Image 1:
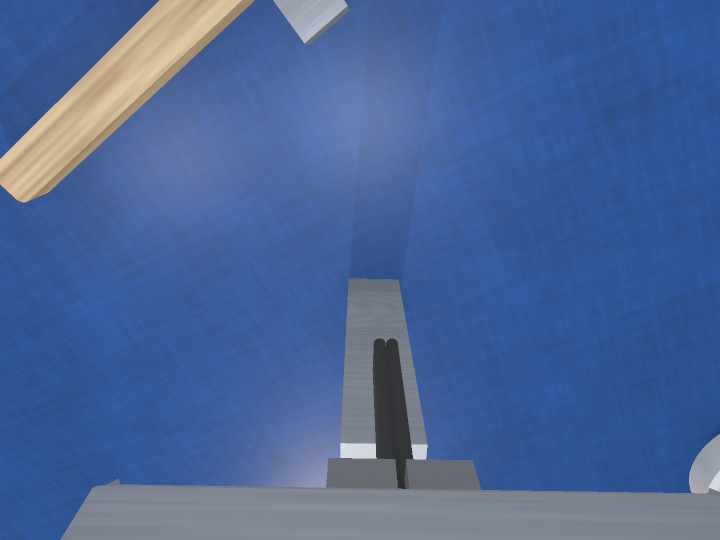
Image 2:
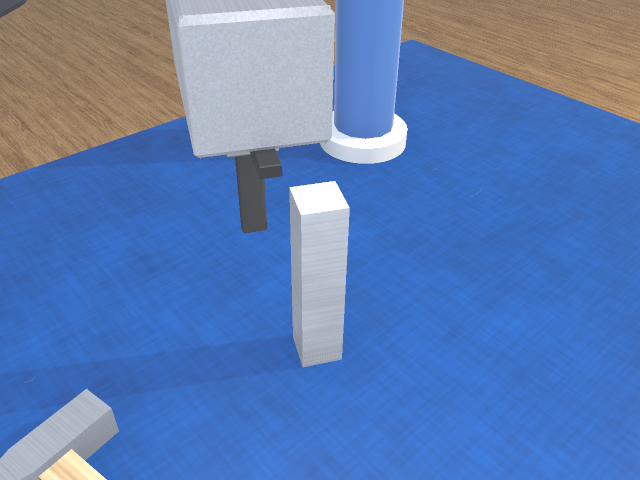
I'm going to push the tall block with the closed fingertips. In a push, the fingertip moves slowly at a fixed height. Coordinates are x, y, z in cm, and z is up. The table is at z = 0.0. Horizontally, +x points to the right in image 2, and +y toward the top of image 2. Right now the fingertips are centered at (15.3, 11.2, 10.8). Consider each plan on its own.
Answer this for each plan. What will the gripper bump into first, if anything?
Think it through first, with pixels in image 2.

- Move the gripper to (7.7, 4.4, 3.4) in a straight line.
Path of the gripper's tip: (254, 228) to (108, 413)
Height above the table: 10.8 cm to 3.4 cm
Nothing is in the way.
Answer: Nothing

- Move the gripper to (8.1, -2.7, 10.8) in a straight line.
Path of the gripper's tip: (254, 228) to (25, 454)
Height above the table: 10.8 cm to 10.8 cm
Nothing is in the way.
Answer: Nothing
